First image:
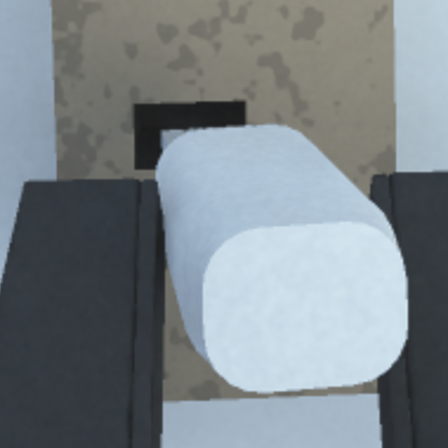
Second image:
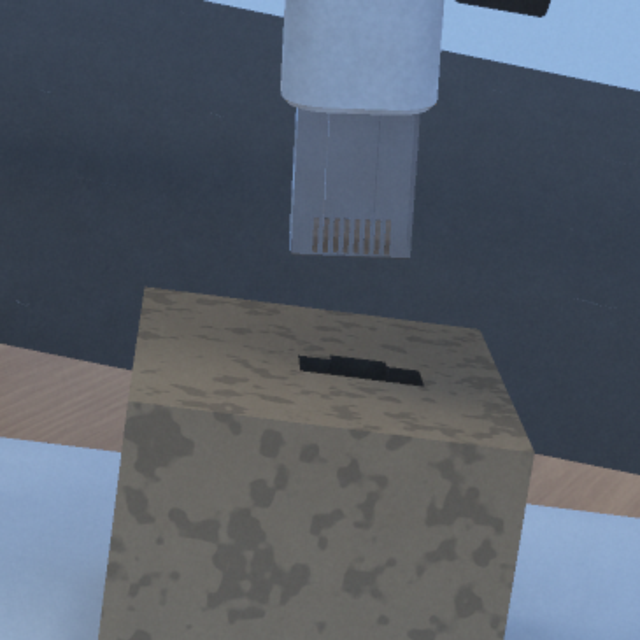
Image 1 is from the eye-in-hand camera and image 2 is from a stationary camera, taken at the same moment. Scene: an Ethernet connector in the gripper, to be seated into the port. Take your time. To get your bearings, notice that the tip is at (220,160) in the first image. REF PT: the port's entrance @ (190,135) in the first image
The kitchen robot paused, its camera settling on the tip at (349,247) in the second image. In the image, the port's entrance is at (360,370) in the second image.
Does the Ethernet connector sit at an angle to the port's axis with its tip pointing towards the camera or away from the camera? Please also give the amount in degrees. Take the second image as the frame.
9° away

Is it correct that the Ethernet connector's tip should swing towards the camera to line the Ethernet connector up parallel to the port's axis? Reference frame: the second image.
Yes
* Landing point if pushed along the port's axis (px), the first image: (217,121)
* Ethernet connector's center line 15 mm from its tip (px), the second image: (358,98)
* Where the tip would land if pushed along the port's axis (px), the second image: (331,370)

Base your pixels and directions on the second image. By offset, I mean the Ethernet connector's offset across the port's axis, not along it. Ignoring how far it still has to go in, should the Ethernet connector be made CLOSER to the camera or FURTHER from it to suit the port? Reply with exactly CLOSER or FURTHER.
FURTHER
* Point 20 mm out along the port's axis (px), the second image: (389,173)
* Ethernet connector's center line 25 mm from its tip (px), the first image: (253,216)

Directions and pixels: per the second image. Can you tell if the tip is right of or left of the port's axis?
Left

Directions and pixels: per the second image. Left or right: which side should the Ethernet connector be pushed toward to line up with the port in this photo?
right

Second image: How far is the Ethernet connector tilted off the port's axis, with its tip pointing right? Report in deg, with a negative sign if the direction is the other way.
+4
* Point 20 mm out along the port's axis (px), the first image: (191,203)

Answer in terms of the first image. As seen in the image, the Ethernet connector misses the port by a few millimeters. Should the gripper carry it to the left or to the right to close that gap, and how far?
To the left, 3 mm

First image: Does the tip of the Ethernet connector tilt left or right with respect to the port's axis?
Left

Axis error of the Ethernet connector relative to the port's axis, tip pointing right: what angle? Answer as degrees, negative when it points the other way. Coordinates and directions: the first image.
-5
